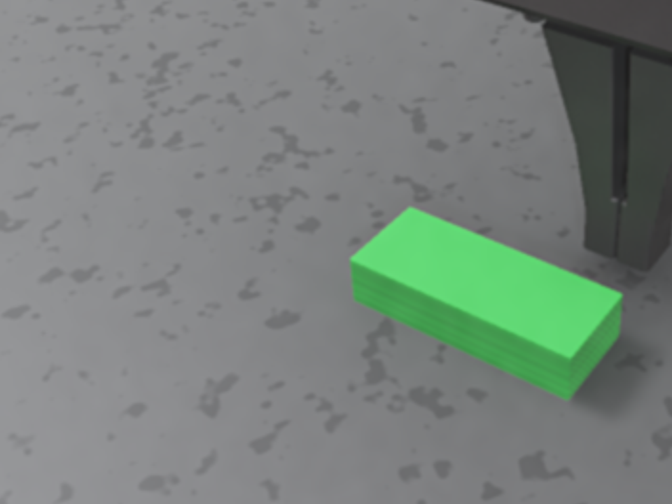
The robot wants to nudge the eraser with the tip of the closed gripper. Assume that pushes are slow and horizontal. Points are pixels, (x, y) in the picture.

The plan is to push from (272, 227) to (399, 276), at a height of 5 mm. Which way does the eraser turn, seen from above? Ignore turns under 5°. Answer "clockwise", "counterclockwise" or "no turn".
no turn
